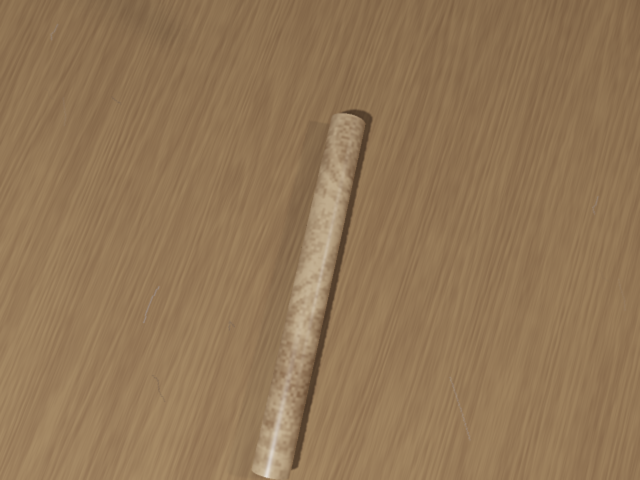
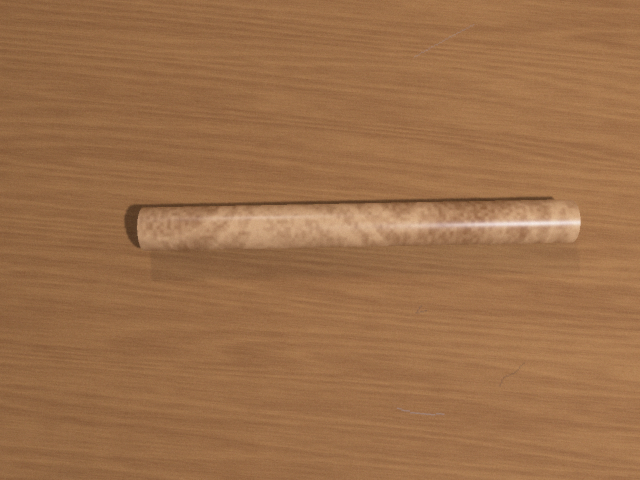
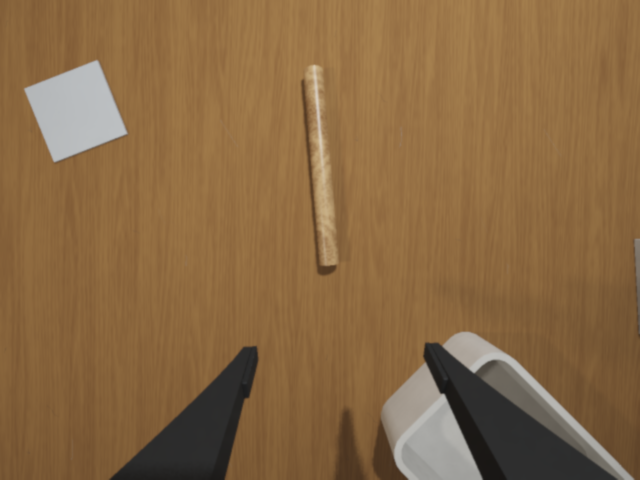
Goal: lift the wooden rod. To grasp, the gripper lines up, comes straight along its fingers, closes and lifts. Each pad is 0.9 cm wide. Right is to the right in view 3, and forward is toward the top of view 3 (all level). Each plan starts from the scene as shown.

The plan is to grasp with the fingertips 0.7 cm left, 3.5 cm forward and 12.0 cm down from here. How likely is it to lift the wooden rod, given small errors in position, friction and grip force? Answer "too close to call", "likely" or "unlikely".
likely

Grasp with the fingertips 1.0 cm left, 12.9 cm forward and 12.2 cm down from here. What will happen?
It's held firmly, and lifts cleanly.

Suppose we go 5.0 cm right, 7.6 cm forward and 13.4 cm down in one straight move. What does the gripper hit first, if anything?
The wooden rod

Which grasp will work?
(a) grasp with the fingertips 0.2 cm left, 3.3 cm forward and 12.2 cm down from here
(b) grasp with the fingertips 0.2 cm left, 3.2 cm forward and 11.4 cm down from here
(a)

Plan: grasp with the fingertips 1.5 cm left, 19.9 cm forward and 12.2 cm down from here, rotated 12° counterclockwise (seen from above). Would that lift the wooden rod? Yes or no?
Yes

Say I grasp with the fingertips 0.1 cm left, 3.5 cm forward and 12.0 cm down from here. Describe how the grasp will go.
It's held firmly, and lifts cleanly.
